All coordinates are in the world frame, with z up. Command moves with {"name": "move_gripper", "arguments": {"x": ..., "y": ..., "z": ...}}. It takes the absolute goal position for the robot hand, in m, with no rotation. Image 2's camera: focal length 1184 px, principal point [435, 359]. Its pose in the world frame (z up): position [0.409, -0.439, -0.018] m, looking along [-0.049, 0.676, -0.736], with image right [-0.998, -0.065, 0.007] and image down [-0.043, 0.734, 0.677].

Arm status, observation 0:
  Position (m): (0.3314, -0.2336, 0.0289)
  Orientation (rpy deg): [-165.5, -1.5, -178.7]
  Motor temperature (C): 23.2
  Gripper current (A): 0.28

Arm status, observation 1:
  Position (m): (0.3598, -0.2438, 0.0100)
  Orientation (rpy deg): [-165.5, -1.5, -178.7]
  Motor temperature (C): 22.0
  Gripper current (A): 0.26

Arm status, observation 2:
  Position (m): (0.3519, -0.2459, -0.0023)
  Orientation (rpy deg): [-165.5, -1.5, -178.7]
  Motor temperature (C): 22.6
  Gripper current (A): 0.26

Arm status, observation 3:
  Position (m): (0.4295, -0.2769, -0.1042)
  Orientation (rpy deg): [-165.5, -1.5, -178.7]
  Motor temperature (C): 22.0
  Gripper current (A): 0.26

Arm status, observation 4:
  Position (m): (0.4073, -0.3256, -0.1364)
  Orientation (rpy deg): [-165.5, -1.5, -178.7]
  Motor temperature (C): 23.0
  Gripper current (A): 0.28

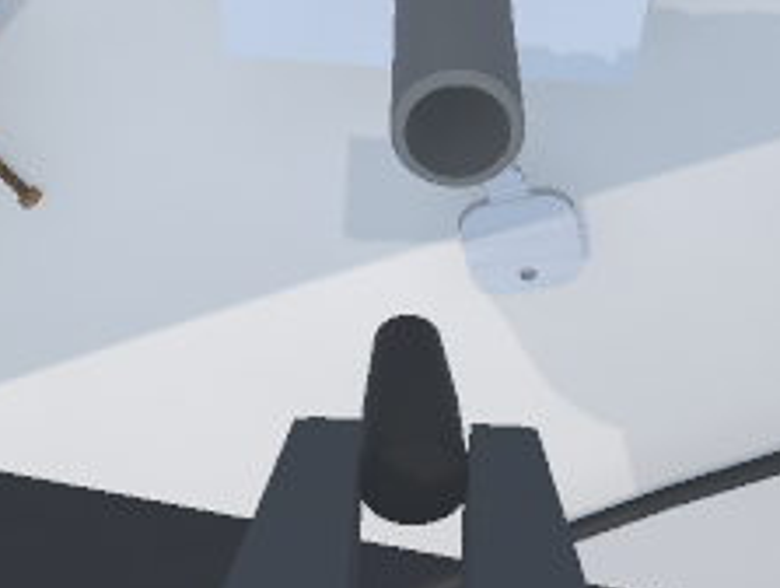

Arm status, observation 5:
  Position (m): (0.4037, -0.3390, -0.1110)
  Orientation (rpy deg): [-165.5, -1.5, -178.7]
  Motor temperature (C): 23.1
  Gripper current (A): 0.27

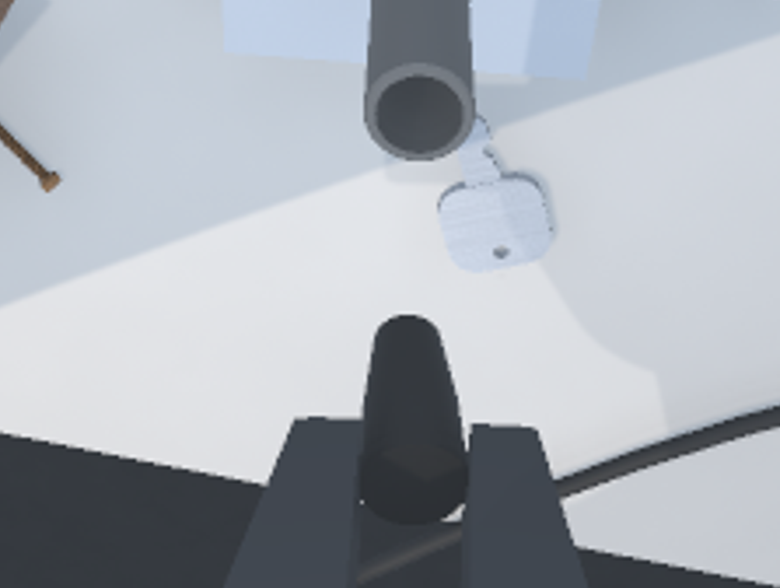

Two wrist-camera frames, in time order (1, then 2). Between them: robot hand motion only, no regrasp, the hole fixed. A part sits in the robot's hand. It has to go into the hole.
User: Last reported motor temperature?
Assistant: 23.1 C
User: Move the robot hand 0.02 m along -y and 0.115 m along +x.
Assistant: {"name": "move_gripper", "arguments": {"x": 0.5187, "y": -0.3590, "z": -0.1110}}
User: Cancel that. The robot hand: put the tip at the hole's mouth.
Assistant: {"name": "move_gripper", "arguments": {"x": 0.4032, "y": -0.3566, "z": -0.1370}}
